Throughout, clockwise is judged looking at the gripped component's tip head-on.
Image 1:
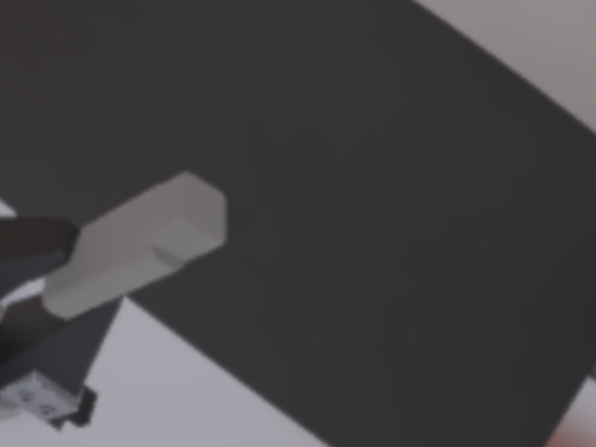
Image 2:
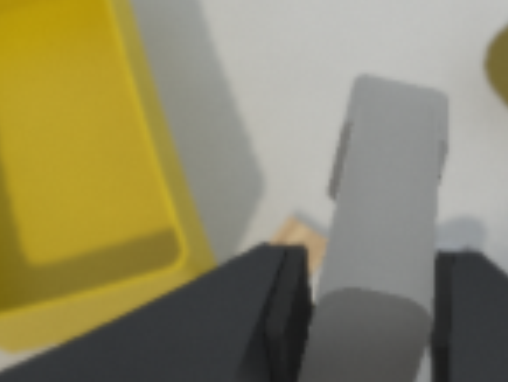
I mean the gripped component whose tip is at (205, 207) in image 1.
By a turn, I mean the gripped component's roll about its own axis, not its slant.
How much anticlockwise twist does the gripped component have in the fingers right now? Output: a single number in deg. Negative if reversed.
+13
